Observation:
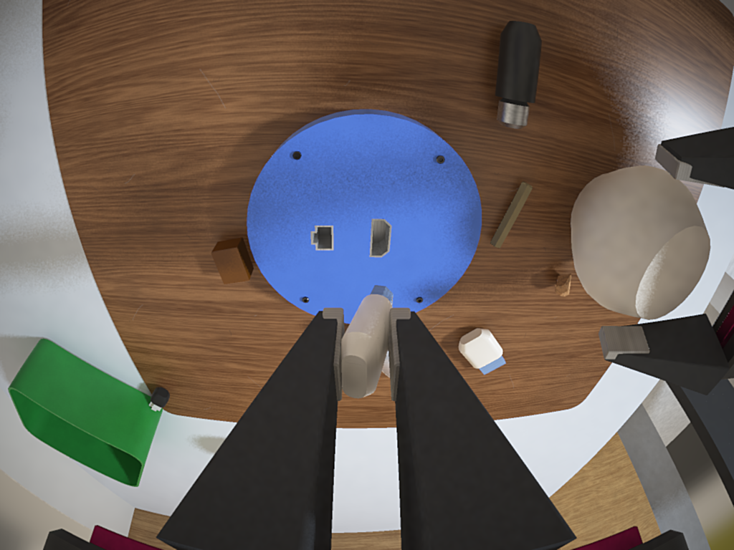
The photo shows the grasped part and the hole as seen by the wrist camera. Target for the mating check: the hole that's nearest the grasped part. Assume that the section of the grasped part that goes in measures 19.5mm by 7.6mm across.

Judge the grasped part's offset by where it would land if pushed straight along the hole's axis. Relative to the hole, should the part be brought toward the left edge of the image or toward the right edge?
It should be brought toward the right edge.
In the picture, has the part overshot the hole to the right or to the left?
It has overshot to the left.
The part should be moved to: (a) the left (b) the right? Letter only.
b
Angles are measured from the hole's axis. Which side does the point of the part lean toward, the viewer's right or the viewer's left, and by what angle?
The viewer's right, 15°
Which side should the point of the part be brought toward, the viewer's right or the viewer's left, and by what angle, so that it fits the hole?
The viewer's left, 15°
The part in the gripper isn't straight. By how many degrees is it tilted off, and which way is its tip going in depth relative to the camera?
13°, tip away from the camera
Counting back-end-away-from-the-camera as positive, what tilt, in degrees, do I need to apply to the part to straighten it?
13 degrees
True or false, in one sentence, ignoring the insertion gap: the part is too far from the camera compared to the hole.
True, it is too far from the camera.
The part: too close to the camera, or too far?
Too far
